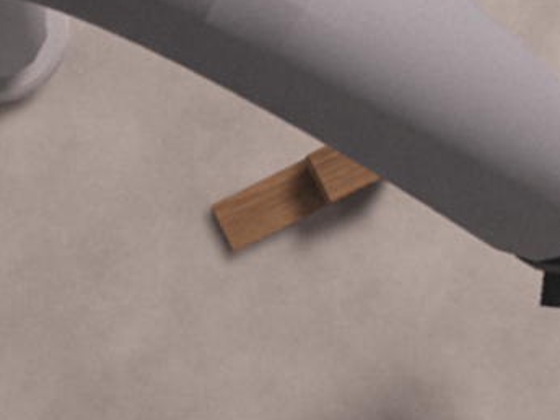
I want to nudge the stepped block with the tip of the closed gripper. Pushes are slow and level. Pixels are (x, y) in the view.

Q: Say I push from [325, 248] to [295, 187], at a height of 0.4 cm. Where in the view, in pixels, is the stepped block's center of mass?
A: [329, 174]

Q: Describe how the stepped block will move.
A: It slides, and turns clockwise by about 30° (seen from above).
